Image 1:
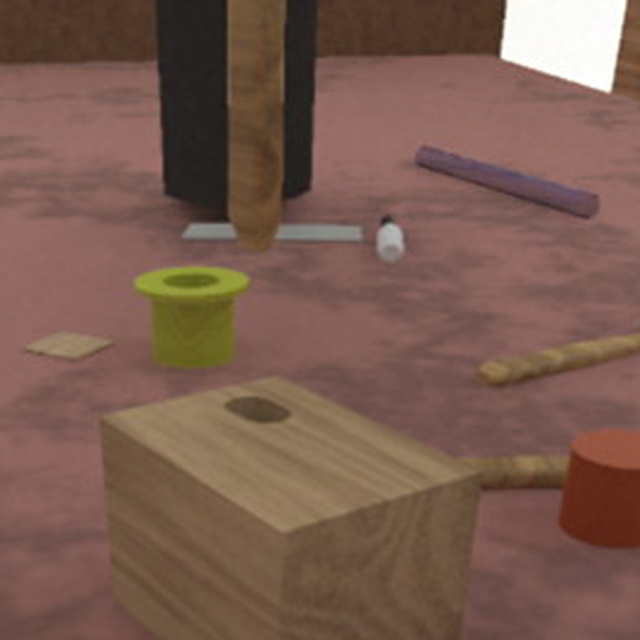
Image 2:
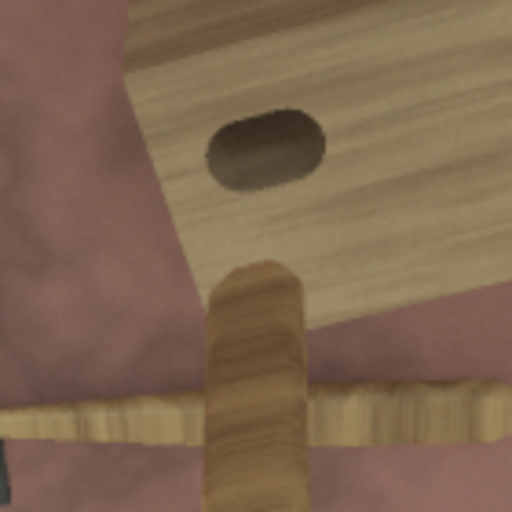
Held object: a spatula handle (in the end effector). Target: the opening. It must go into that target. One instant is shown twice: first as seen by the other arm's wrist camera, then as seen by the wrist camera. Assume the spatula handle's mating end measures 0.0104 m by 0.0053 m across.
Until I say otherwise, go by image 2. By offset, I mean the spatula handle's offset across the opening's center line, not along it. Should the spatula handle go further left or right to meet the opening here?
right
